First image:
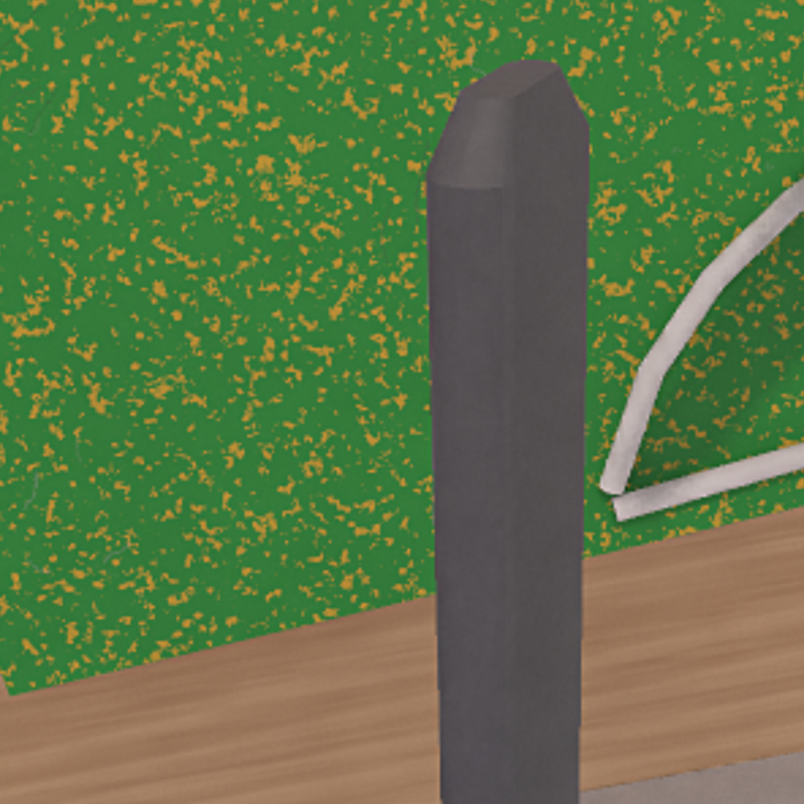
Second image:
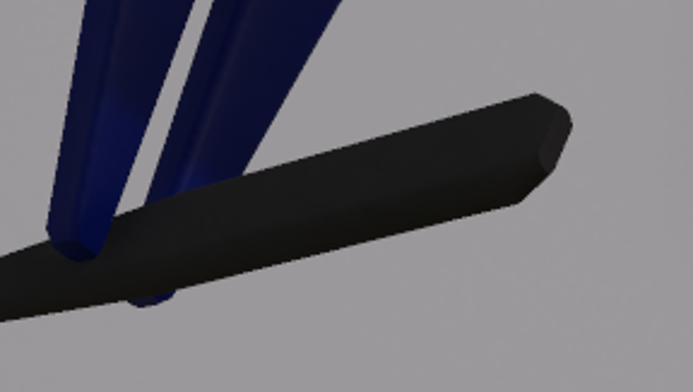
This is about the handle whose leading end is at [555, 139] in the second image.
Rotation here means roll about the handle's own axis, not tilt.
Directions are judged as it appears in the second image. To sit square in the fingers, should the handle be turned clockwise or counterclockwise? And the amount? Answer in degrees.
Counterclockwise, 16°
